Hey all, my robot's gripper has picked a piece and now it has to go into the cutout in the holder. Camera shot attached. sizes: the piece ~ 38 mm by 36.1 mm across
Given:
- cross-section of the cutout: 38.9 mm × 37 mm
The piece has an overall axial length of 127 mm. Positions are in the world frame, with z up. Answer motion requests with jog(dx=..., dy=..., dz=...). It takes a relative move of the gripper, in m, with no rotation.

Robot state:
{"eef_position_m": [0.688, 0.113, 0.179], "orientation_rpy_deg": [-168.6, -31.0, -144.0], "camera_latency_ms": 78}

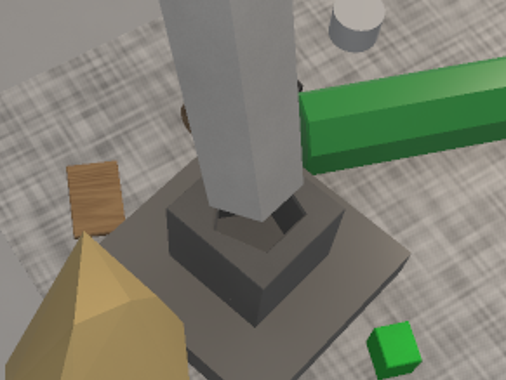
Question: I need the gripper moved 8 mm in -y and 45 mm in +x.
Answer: jog(dx=0.045, dy=-0.008, dz=0.000)
